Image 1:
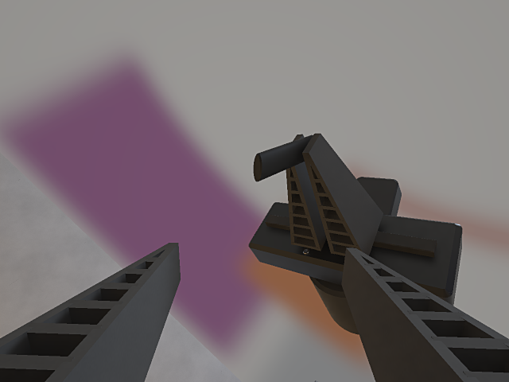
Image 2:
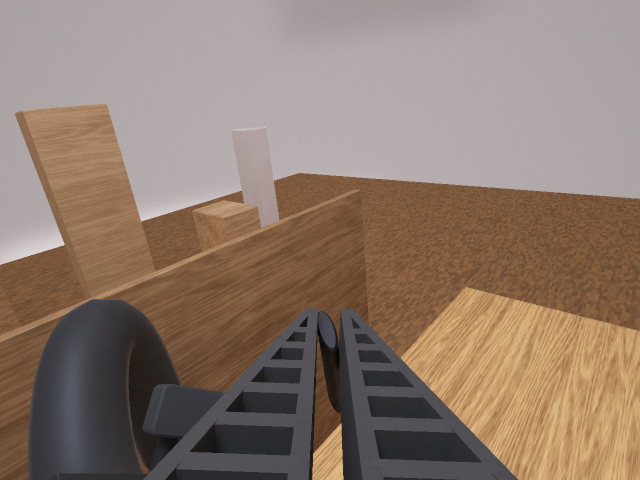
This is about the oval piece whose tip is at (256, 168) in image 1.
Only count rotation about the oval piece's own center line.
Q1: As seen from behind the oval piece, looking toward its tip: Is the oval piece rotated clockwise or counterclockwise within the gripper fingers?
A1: counterclockwise
